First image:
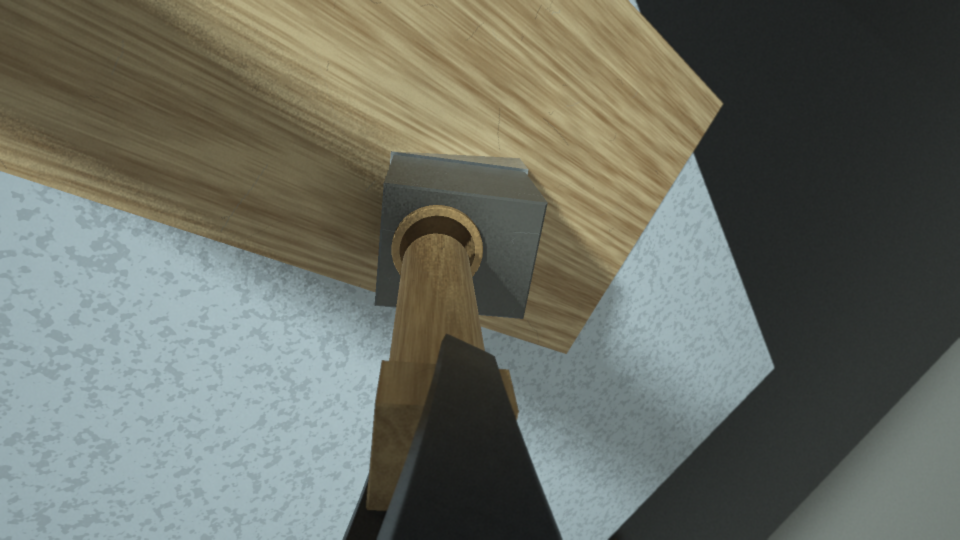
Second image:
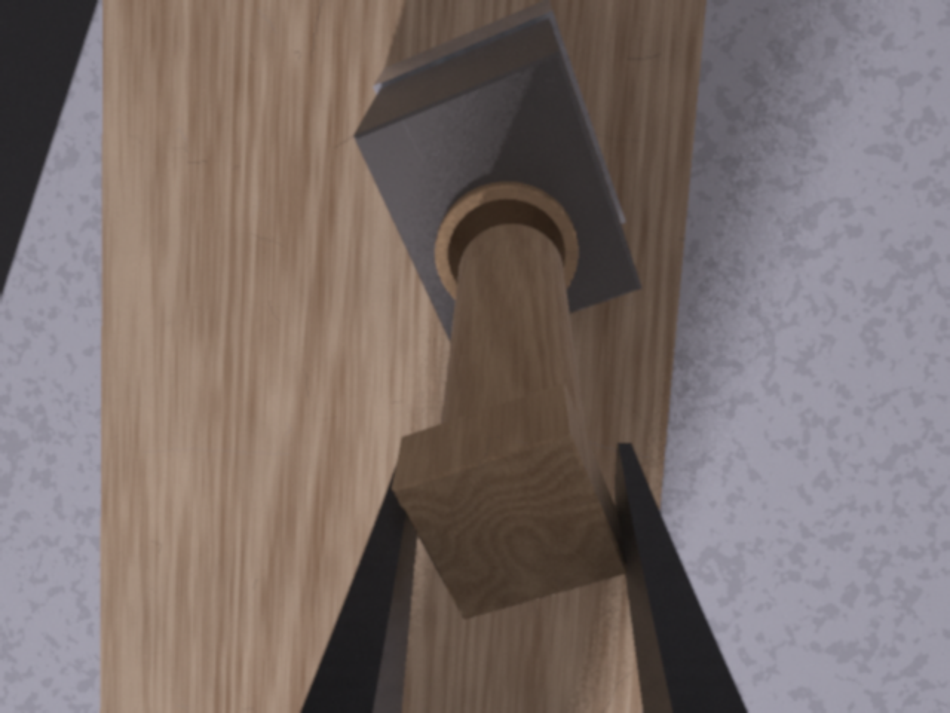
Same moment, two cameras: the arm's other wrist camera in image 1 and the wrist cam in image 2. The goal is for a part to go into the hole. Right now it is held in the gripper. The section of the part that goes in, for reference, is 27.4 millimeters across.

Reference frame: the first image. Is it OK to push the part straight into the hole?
Yes. It's lined up and straight, so slide it straight in.
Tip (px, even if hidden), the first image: [436, 263]
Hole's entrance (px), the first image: [437, 251]
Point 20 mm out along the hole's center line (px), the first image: [438, 270]
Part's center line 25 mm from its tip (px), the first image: [436, 289]
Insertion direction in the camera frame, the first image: [-0.09, -0.40, 0.91]
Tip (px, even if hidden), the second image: [510, 270]
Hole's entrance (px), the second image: [506, 255]
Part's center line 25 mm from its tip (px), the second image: [511, 310]
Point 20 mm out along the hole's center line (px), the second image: [506, 284]
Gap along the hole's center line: 0.0102 m
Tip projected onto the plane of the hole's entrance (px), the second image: [510, 256]
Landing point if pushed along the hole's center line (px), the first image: [435, 253]
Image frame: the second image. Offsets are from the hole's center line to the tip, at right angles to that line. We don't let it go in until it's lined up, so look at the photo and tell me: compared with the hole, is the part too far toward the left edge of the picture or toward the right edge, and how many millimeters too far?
Toward the right edge, 1.2 mm
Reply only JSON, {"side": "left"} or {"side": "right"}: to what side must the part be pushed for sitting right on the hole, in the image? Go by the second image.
{"side": "left"}
